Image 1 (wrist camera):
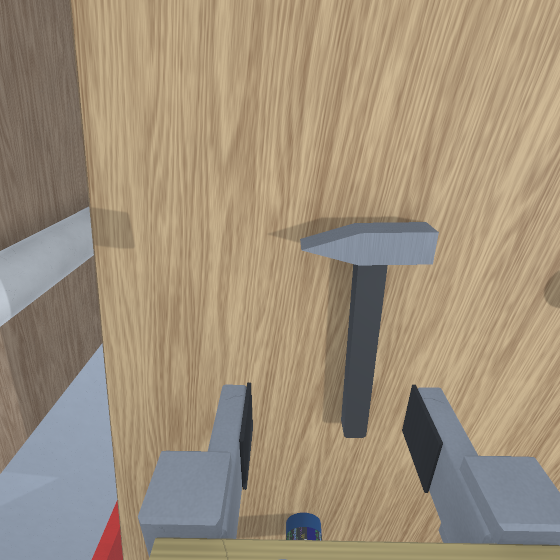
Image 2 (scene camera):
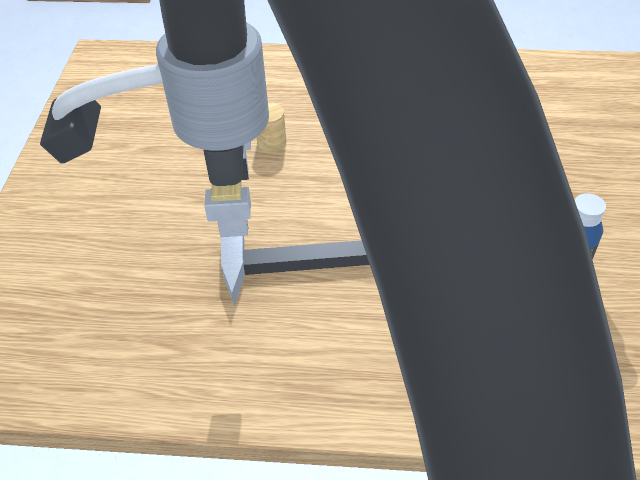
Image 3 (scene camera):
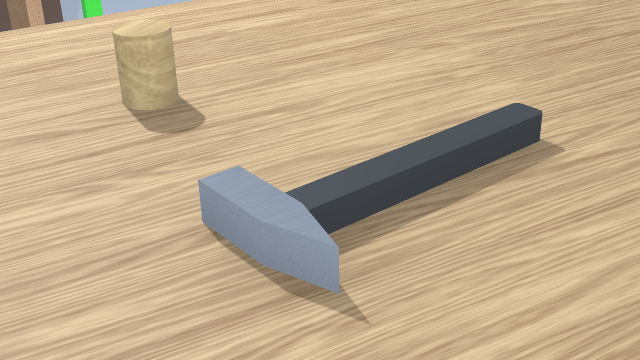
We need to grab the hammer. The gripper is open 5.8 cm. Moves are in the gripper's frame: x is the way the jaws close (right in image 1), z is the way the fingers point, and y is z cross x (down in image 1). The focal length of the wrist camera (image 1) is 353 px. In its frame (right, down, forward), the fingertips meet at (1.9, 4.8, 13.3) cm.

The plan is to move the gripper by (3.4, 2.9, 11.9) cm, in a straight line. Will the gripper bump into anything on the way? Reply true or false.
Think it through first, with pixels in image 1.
Path of the gripper's tip: (329, 406) to (356, 310)
Height above the table: 14.1 cm to 2.2 cm
Nothing is in the way.
Answer: false

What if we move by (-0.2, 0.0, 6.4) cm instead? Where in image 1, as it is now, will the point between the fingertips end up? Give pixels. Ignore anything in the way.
(313, 316)

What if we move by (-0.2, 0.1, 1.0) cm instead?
(322, 388)

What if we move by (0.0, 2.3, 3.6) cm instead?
(318, 385)

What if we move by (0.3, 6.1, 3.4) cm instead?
(319, 442)
